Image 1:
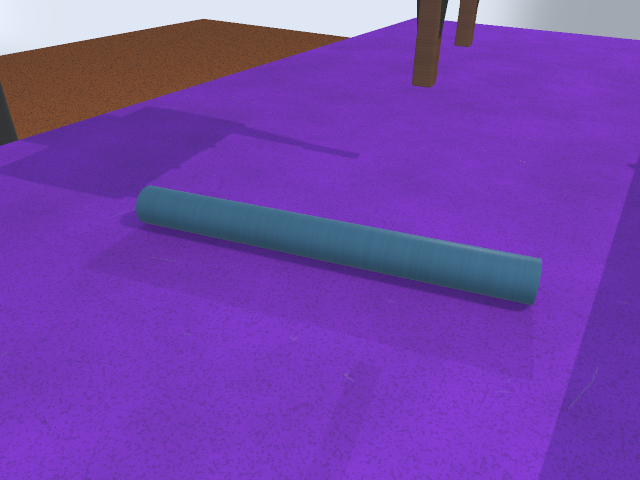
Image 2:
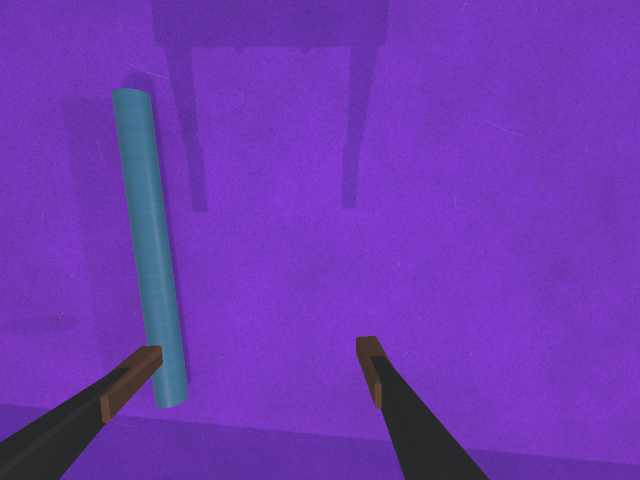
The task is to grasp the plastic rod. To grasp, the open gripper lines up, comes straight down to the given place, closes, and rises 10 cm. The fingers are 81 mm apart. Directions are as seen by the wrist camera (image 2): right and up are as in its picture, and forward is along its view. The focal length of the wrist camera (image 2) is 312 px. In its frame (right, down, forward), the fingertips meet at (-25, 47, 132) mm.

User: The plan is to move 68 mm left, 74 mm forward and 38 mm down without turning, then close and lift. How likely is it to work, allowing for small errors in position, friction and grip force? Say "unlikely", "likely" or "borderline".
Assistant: likely

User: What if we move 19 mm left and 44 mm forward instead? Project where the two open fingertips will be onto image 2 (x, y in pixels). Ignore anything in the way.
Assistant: (169, 325) and (314, 319)

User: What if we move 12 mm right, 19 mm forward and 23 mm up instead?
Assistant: (207, 291) and (375, 285)

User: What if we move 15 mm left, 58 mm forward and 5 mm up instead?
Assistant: (187, 310) and (321, 305)

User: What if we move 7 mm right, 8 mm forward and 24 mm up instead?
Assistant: (188, 294) and (369, 287)

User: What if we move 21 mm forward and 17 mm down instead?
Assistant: (184, 373) and (350, 365)

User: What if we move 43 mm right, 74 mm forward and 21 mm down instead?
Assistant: (286, 345) and (407, 339)

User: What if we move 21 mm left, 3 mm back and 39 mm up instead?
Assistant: (108, 261) and (307, 255)
